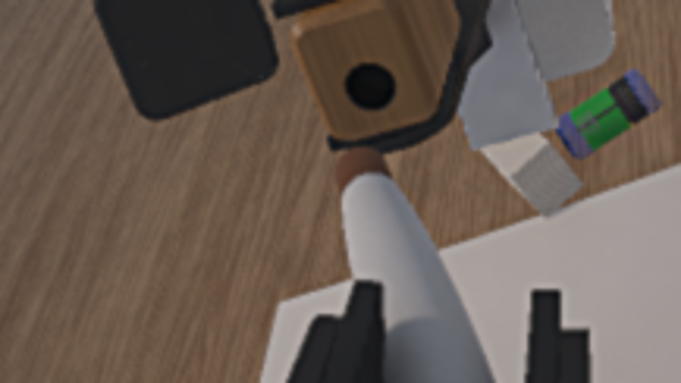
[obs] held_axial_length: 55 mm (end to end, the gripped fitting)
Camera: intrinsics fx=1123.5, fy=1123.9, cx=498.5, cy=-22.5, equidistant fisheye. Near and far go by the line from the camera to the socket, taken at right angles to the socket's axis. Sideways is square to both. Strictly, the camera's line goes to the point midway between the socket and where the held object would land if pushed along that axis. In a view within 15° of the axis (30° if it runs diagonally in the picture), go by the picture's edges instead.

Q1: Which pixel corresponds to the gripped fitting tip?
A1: [360, 169]

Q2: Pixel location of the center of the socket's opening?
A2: [370, 87]

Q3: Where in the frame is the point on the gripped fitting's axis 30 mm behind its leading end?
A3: [414, 316]

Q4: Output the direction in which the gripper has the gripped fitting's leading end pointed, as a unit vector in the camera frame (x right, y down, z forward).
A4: [-0.27, -0.29, 0.92]

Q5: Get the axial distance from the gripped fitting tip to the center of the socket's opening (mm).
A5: 26.1 mm

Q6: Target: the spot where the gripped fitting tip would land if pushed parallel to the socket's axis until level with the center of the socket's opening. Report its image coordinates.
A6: [395, 79]

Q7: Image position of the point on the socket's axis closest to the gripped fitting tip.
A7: [331, 177]

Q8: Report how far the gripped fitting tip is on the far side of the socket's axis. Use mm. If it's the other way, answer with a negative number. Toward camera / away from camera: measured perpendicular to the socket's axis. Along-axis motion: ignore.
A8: -2.4

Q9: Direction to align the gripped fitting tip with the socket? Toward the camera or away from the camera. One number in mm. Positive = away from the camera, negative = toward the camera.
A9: 2.4

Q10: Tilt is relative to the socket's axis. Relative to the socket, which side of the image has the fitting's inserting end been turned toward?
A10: Left

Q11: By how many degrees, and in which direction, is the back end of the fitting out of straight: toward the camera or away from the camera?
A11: 8°, toward the camera

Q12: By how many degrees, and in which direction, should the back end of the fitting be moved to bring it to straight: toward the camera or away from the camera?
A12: 8°, away from the camera
